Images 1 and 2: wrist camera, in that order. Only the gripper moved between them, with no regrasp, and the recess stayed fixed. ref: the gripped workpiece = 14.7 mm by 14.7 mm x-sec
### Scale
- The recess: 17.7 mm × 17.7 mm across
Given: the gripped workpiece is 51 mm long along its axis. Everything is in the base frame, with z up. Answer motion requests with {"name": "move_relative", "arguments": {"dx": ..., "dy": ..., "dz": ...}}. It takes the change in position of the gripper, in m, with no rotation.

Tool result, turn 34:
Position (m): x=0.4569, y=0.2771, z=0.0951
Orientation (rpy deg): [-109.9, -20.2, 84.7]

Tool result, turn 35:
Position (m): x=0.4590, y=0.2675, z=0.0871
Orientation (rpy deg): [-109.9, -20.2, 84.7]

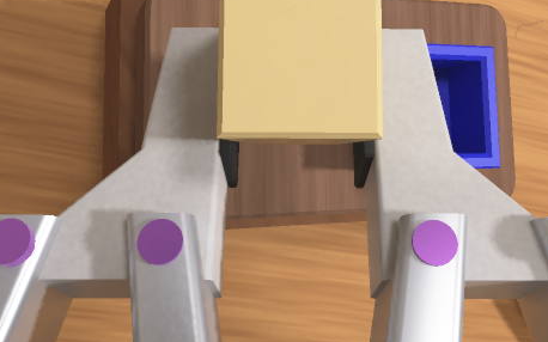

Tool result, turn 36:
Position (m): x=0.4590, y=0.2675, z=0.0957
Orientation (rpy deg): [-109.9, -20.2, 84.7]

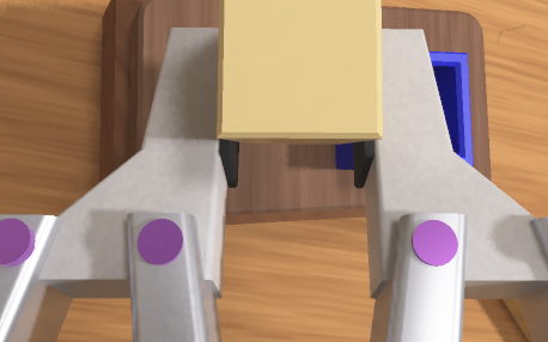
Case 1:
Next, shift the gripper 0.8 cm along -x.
{"name": "move_relative", "arguments": {"dx": -0.0080, "dy": 0.0000, "dz": 0.0000}}
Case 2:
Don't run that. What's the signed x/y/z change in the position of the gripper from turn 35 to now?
x=0.0000, y=0.0000, z=0.0086
